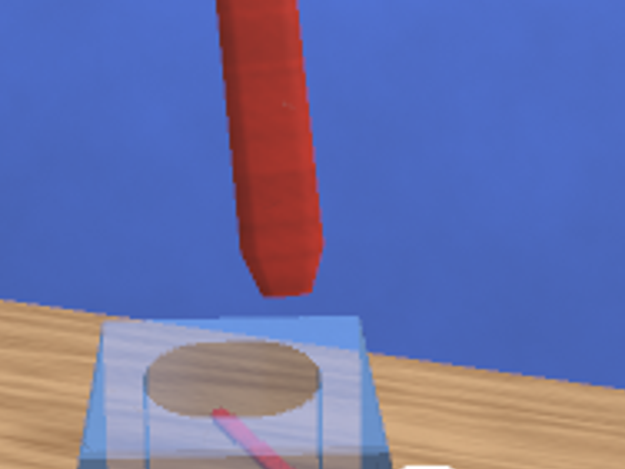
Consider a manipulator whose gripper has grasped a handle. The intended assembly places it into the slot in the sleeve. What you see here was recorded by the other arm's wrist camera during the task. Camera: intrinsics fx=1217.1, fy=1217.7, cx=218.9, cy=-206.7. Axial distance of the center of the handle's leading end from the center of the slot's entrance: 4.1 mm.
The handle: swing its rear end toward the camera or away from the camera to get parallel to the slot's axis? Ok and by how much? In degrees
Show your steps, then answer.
If it were straight, the handle would be seen about 62° from end-on
It's seen about 77° from end-on
Its rear end leans 77 - 62 = 15° away from the camera, so its leading end points toward the camera
So: toward, 15°
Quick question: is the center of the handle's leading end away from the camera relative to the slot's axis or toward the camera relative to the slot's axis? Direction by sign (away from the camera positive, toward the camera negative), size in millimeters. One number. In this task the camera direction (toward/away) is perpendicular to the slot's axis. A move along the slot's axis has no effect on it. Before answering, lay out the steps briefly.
Leading end at (286,293), slot at (232,377)
Gap along the axis ≈ 4.1 mm
Pushed straight in, it lands at (287,335)
Its miss has a component of 41.5 px away from the camera
Scale that way ≈ 5.96 px/mm
Offset = 41.5 / 5.96 = 7.0 mm
So: +7.0
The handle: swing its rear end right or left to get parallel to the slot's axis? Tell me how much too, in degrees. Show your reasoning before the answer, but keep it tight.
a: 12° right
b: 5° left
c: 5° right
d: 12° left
Leading end at (286,293)
20 mm back along its center line: (264,78)
If it were straight, that would be at (283,88)
The difference has a component of 17.8 px left
At about 10.47 px/mm, that's 17.8 / 10.47 = 1.7 mm
Its rear end leans asin(1.7 / 20) = 5° that way, so its leading end points right
So: c
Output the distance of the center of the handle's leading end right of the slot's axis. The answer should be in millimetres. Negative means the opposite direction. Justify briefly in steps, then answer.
Leading end at (286,293), slot at (232,377)
Gap along the axis ≈ 4.1 mm
Pushed straight in, it lands at (287,335)
Its miss has a component of 56.1 px right
Scale that way ≈ 10.82 px/mm
Offset = 56.1 / 10.82 = 5.2 mm
So: +5.2
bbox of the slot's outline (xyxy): [144, 341, 321, 417]
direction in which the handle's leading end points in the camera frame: [0.10, 0.98, -0.16]
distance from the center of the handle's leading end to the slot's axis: 8.7 mm
